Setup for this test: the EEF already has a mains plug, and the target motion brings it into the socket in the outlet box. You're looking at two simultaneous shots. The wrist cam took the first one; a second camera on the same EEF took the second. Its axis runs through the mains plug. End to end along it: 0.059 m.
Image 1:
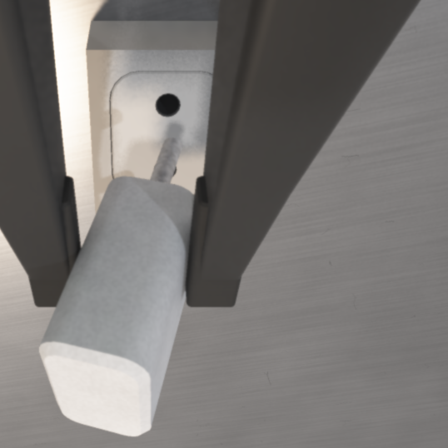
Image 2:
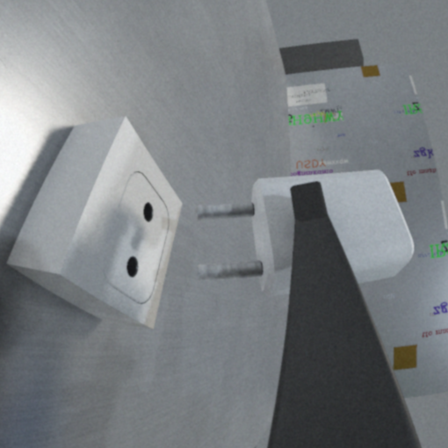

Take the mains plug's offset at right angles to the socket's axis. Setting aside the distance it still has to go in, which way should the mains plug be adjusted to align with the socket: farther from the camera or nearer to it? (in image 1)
Farther
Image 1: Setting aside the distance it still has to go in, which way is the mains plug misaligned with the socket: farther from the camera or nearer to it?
Nearer
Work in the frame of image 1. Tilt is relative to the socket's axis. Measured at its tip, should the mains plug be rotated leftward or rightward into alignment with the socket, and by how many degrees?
Leftward, 17°
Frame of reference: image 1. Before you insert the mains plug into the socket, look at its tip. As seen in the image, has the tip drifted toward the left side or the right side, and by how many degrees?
The right side, 17 degrees
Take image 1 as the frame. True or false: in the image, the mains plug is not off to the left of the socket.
True
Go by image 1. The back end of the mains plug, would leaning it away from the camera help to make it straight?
No
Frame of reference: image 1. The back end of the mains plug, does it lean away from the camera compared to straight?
Yes
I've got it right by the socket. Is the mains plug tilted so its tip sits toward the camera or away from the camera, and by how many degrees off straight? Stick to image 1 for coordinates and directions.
Tip toward the camera, 10°
